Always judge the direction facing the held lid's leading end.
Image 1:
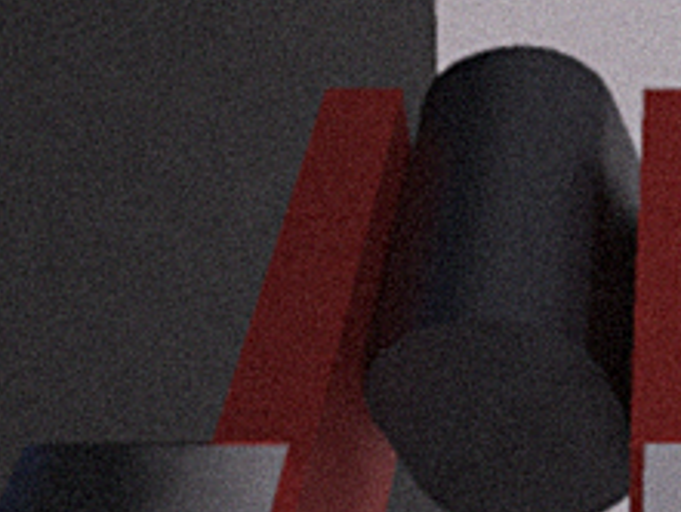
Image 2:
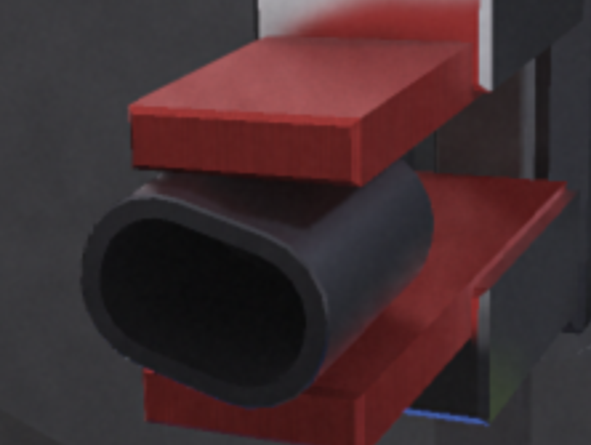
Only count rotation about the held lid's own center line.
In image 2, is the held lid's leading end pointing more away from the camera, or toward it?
Toward
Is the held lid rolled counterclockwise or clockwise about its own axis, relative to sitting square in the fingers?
Clockwise
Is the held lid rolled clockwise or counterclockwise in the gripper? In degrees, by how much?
Clockwise, 17°
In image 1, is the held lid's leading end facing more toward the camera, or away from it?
Away
